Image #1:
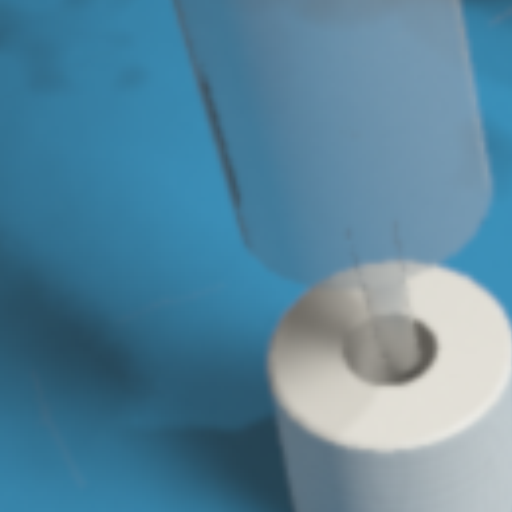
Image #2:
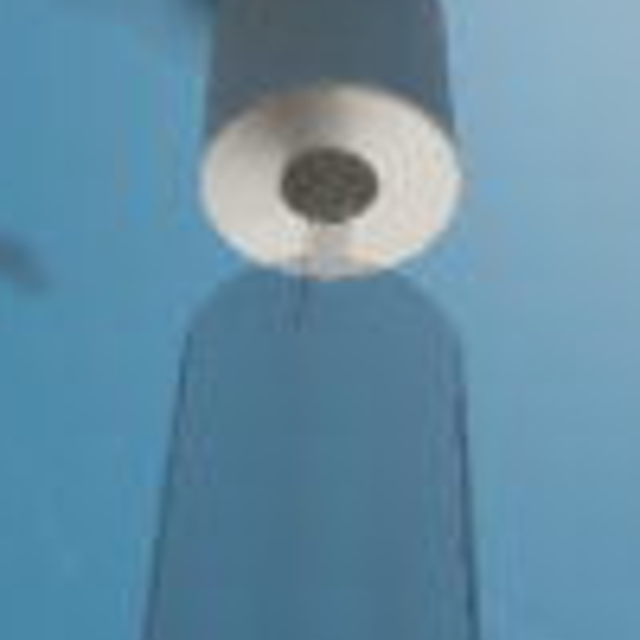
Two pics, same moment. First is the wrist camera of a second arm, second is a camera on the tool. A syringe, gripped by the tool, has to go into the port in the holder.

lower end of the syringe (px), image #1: (401, 358)
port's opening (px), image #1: (390, 349)
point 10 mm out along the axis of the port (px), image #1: (380, 265)
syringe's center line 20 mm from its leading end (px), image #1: (357, 169)
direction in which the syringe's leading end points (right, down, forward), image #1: [0.10, 0.64, 0.77]
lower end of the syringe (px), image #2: (328, 203)
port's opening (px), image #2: (328, 186)
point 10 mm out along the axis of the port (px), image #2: (329, 288)
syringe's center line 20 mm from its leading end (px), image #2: (320, 402)
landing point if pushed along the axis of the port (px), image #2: (328, 200)
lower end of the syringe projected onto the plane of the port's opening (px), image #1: (401, 360)
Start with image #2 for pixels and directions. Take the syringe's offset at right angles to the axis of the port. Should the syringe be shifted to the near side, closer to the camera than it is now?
Yes
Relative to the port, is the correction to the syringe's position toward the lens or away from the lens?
Toward the lens
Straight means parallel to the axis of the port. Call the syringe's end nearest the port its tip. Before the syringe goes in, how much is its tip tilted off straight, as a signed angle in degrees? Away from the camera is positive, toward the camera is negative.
+6°
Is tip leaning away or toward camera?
away
